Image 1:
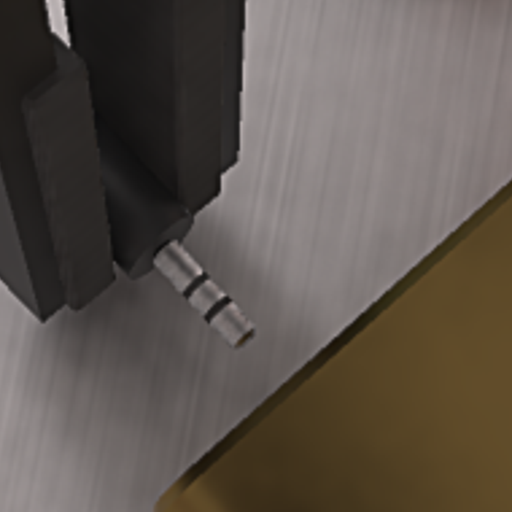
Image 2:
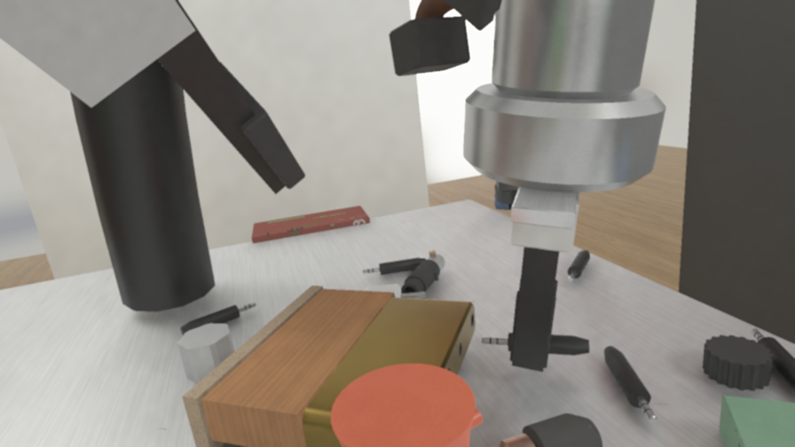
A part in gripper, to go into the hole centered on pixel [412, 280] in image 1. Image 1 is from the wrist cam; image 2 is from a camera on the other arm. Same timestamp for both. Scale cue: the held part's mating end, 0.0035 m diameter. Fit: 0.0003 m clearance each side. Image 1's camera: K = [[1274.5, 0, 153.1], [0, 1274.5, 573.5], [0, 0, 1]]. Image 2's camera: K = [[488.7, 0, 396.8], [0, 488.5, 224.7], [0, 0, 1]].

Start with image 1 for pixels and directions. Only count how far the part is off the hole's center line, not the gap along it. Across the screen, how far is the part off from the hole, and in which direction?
17.0 mm to the left
